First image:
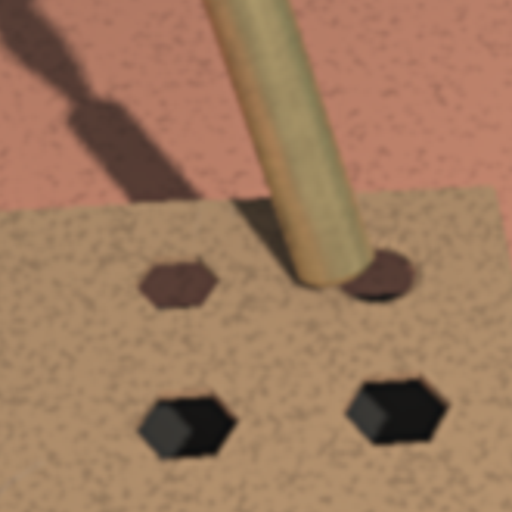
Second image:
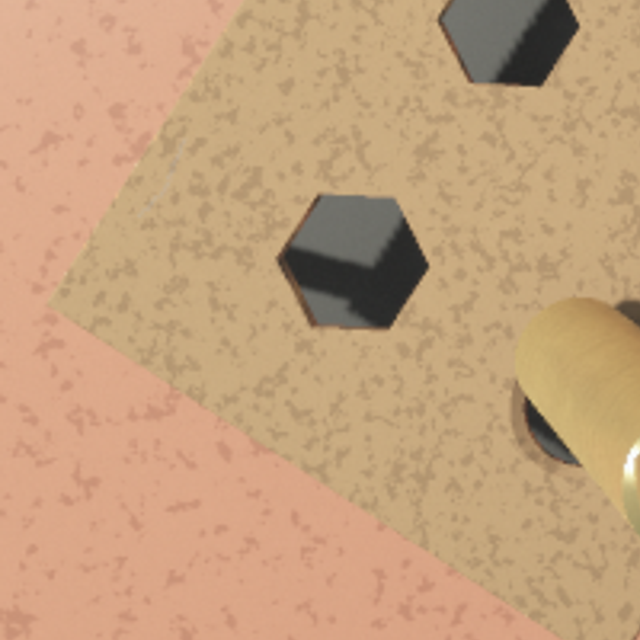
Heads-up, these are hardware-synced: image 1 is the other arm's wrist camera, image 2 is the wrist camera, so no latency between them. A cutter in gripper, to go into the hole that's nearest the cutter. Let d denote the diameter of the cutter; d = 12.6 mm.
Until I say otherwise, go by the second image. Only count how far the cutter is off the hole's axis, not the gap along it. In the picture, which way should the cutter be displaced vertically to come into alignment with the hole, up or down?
Down
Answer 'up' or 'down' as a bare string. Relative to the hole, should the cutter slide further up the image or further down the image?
down
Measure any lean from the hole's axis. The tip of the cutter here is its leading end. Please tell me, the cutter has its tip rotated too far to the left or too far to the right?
Too far to the left.
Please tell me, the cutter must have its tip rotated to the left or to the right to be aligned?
To the right.
